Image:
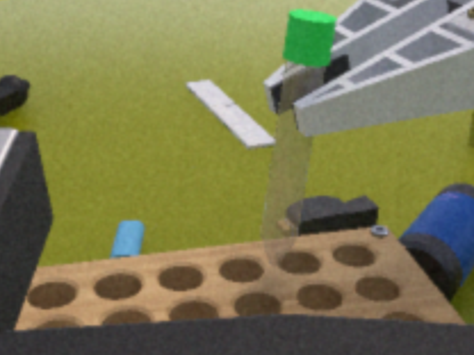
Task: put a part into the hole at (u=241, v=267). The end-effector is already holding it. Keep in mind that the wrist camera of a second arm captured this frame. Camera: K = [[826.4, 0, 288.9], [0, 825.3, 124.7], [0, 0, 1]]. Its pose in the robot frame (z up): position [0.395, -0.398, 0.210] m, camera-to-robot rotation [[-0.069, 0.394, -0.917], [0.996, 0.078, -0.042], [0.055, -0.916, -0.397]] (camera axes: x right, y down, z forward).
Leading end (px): (274, 264)
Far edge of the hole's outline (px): (242, 255)
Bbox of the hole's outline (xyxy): [218, 255, 263, 280]
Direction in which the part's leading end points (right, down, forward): [-0.14, 0.93, 0.34]
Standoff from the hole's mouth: 3.6 mm
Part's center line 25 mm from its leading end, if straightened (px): (277, 199)
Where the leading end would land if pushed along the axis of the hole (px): (273, 273)

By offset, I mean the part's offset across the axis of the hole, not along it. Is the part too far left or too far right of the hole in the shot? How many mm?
Right, 10.9 mm

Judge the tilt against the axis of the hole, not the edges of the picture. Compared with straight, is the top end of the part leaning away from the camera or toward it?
Away

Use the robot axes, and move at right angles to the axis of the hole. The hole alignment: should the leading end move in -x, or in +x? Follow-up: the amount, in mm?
1.7 mm -x

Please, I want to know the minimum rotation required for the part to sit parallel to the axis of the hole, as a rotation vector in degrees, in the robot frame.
[5, 4, 0]

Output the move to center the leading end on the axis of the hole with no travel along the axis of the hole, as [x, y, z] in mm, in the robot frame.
[-1.7, -11.1, 0.0]

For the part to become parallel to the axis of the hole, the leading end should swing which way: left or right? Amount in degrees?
5° right

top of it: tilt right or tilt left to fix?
left

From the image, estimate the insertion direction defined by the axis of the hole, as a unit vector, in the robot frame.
[0.00, 0.00, -1.00]

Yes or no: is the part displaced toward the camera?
Yes

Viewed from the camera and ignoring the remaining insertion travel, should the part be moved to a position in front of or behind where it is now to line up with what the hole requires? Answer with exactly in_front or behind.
behind
